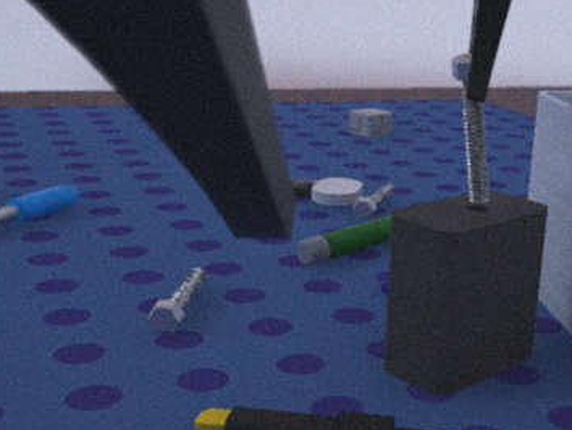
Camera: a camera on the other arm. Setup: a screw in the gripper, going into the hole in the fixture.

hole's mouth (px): [478, 208]
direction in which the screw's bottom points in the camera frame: [0.07, 0.91, 0.42]
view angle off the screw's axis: 69°
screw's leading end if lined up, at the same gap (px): [479, 193]

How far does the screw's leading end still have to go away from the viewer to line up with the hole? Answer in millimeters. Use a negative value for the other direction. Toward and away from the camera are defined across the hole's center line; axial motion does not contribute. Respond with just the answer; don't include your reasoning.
9.1

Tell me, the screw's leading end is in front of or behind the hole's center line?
in front

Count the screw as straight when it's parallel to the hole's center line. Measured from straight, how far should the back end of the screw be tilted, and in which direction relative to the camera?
7°, away from the camera

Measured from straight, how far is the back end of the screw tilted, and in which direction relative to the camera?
7°, toward the camera

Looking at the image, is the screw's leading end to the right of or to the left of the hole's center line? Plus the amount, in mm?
0.2 mm right
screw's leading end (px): [479, 200]
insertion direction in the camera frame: [-0.07, 0.94, 0.32]

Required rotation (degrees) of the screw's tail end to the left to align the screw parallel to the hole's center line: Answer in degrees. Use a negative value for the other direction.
-8

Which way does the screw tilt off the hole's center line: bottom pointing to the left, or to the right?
right
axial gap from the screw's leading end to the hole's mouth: 4.8 mm
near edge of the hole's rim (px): [477, 211]
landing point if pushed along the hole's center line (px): [478, 216]
